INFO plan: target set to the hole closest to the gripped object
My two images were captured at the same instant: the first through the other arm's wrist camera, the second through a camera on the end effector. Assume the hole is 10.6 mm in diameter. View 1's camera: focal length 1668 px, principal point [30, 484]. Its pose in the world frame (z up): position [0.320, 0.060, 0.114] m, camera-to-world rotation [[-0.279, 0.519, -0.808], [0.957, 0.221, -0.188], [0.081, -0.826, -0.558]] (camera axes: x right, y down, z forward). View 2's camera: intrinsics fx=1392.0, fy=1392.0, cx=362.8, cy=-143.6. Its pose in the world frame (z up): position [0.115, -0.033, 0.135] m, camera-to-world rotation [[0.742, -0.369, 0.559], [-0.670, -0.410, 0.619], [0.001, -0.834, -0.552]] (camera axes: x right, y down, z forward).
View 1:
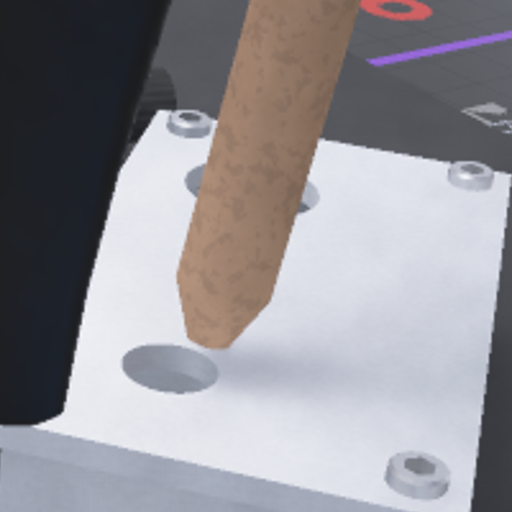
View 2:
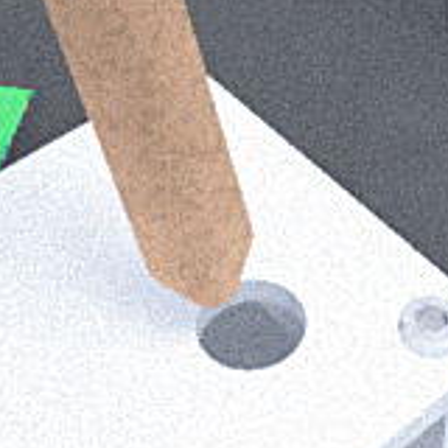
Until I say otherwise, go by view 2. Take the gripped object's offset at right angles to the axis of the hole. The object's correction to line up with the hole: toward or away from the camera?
Toward

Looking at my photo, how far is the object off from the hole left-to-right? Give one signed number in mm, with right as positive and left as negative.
-3.2 mm

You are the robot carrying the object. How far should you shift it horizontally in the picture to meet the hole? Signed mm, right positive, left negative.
+3.2 mm

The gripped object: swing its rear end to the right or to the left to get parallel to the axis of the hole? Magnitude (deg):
9° right

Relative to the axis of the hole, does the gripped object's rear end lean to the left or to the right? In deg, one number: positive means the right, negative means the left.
-9

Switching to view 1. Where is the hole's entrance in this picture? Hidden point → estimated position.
[169, 368]

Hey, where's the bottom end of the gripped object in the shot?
[208, 340]

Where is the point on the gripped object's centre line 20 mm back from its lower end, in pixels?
[259, 162]

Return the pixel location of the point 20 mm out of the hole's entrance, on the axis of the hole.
[195, 196]

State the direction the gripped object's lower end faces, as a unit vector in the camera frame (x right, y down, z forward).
[-0.21, 0.86, 0.46]

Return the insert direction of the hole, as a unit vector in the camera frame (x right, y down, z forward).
[-0.08, 0.83, 0.56]

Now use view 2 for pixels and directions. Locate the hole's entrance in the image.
[251, 323]

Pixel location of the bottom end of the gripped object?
[214, 287]

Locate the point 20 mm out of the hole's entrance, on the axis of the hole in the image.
[241, 173]

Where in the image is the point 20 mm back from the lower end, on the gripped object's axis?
[162, 138]

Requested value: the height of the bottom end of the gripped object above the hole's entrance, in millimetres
3.4

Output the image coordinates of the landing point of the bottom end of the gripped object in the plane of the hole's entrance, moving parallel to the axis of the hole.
[216, 310]

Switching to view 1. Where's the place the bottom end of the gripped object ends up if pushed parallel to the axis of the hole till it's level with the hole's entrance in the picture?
[203, 367]
